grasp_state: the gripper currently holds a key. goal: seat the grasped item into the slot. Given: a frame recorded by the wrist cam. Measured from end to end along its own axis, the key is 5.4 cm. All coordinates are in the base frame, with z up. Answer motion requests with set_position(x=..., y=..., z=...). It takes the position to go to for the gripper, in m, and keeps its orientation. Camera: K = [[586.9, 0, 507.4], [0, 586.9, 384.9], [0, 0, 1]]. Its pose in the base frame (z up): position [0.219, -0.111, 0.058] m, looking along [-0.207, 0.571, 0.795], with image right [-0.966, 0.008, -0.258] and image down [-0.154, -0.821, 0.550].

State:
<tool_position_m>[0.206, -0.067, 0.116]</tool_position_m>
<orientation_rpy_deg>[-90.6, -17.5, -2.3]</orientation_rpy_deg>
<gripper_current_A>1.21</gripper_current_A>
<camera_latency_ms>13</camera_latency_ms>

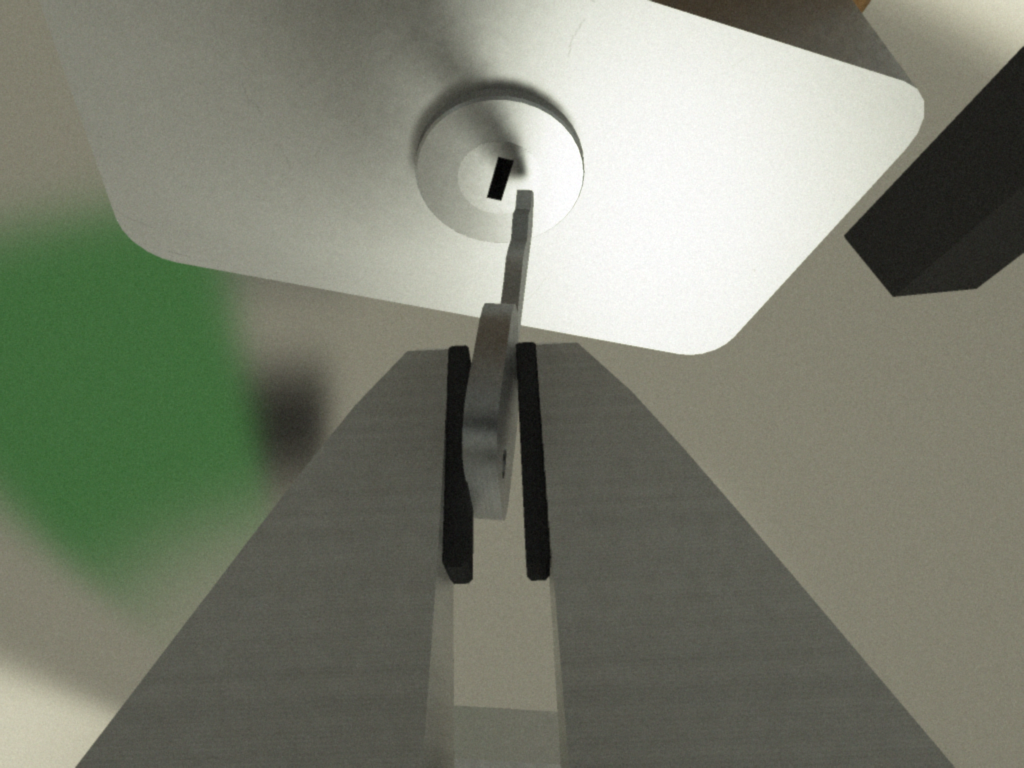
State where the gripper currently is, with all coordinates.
[0.206, -0.067, 0.116]

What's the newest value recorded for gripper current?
1.21 A

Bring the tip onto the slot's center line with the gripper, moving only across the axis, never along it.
set_position(x=0.211, y=-0.067, z=0.116)
